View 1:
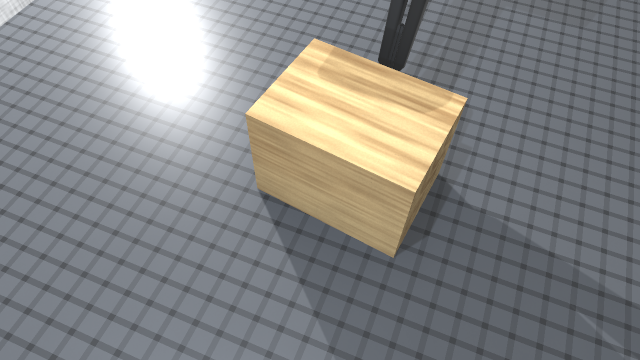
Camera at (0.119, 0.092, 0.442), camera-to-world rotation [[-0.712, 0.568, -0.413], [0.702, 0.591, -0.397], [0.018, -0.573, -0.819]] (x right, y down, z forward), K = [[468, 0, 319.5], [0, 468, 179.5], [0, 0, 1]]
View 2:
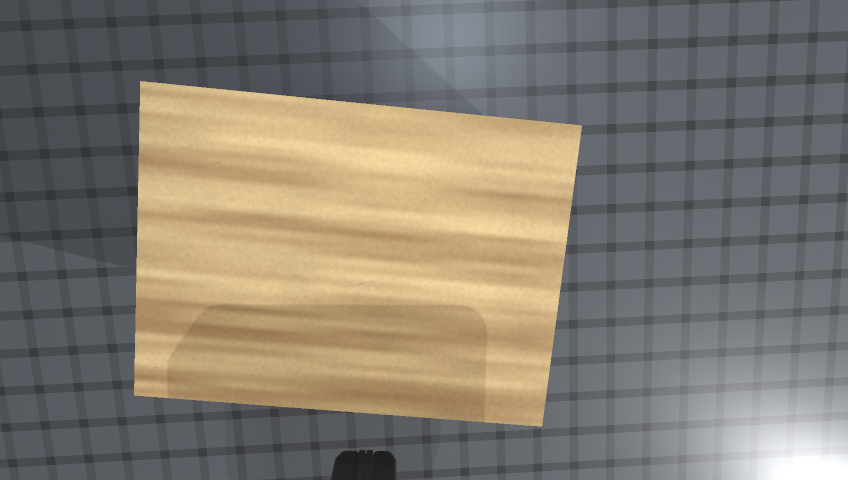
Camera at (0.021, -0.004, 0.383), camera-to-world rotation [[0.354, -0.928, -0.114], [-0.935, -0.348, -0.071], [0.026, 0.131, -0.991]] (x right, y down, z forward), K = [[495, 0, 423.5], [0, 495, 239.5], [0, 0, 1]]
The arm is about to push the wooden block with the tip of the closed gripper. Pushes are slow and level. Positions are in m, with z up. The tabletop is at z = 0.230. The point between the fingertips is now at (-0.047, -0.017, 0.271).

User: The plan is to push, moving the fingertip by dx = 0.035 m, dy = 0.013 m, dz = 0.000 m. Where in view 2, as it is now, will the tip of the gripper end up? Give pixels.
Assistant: (366, 309)

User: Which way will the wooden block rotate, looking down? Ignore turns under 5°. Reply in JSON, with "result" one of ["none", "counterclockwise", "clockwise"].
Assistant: {"result": "none"}
